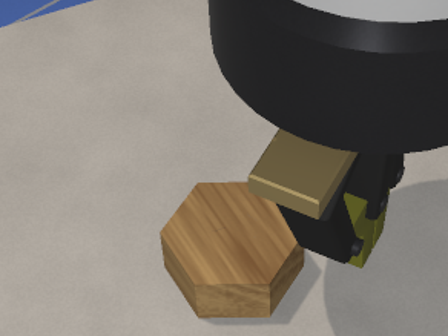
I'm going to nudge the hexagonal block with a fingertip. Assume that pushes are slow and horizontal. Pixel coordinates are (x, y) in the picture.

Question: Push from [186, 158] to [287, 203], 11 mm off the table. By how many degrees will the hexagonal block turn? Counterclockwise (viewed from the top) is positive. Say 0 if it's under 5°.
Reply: -51
